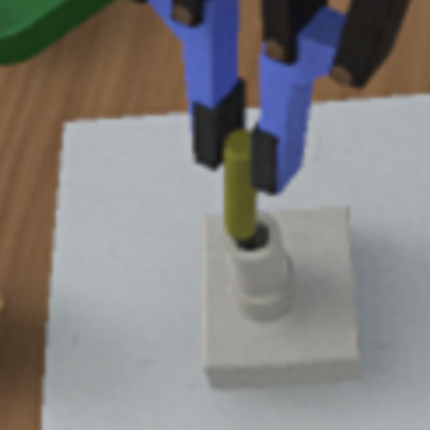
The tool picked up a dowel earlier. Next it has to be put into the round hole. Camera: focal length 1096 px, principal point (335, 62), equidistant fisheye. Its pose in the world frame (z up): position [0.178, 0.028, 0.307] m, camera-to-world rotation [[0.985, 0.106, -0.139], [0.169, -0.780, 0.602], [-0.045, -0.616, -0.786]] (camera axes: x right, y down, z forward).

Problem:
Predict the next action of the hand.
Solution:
Tilt the dowel's back end 7° left and 5° away from the camera, pivoting on its tip. Move the dowel 2.3 mm right and 2.2 mm toward the camera. Then slide it straight in.
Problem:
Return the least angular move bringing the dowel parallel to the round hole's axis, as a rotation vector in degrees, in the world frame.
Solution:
[-2, -8, 0]
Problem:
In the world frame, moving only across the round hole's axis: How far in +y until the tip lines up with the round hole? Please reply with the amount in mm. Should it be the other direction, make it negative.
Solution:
-1.1
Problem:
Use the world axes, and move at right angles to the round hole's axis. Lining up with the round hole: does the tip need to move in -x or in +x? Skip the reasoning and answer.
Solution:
+x
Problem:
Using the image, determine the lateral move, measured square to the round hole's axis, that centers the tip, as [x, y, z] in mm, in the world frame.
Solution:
[3.0, -1.1, 0.0]
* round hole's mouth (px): (251, 235)
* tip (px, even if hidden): (240, 226)
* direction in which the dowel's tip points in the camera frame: [-0.09, 0.57, 0.82]
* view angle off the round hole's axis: 30°
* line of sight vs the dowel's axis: 26°
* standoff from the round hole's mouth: 2.0 mm
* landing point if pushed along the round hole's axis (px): (241, 229)
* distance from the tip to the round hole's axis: 3.1 mm
